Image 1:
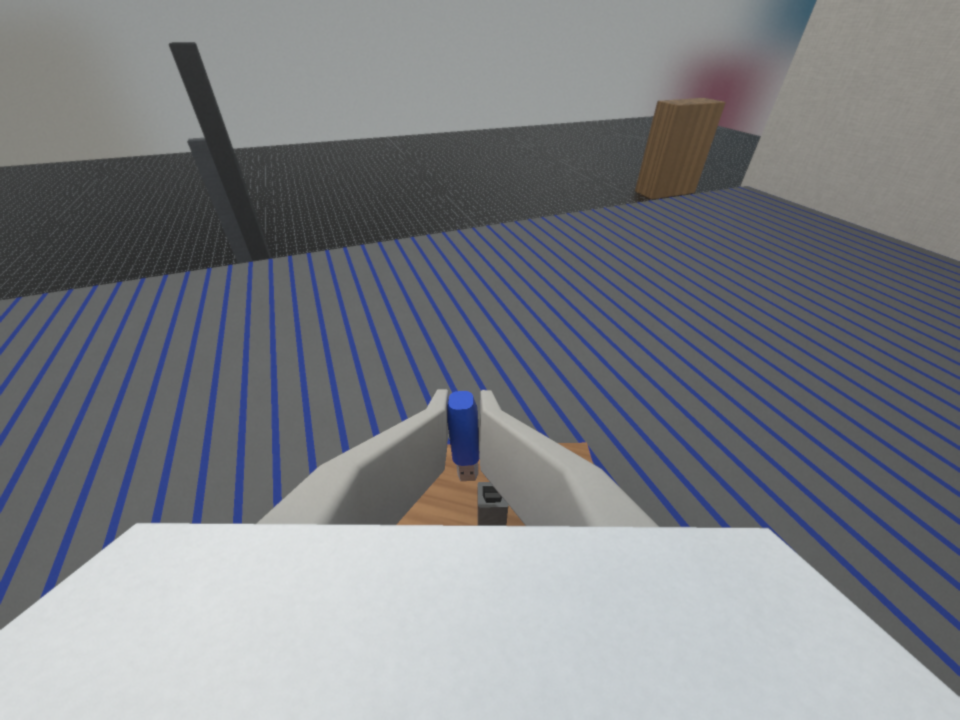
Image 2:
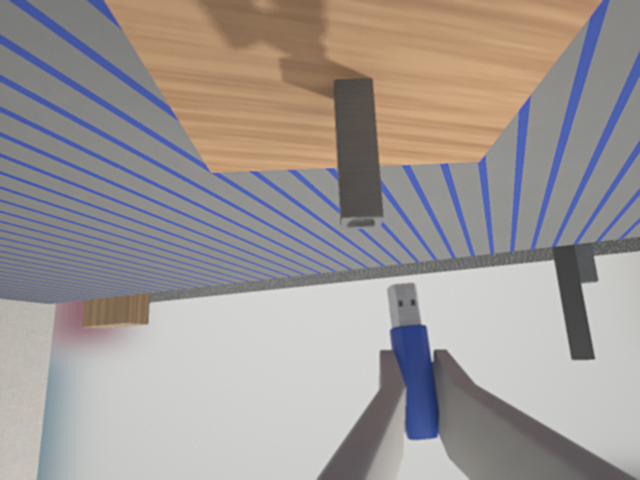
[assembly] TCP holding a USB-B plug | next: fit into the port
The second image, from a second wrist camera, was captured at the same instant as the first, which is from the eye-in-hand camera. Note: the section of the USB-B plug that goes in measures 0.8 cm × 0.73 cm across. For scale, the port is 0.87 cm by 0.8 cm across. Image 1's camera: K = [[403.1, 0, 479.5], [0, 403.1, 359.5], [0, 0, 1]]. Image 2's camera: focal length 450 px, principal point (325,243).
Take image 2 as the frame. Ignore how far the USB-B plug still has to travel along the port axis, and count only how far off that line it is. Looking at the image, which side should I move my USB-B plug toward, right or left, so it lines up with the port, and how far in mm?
Left, 10.6 mm
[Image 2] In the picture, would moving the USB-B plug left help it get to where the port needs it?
Yes
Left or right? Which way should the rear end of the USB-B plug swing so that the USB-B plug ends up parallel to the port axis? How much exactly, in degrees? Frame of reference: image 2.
left, 3°
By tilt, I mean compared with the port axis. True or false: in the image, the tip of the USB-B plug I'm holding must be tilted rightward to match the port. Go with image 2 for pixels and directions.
True
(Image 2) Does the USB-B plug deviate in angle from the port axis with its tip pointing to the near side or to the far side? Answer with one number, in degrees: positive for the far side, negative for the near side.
0
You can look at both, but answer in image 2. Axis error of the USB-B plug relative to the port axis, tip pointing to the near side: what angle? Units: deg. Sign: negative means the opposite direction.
0
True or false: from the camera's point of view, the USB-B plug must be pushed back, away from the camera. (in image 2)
True
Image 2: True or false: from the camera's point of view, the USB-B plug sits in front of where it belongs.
True
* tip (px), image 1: (468,473)
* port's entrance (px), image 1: (492,494)
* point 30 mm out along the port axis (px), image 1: (495,450)
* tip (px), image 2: (401,285)
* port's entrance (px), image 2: (361,223)
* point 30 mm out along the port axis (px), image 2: (367,321)
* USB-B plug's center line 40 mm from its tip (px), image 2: (421,433)
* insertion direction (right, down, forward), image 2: [-0.04, -0.97, 0.25]
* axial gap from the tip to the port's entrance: 20.1 mm
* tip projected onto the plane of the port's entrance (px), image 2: (396,218)
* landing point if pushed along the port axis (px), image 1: (468,501)
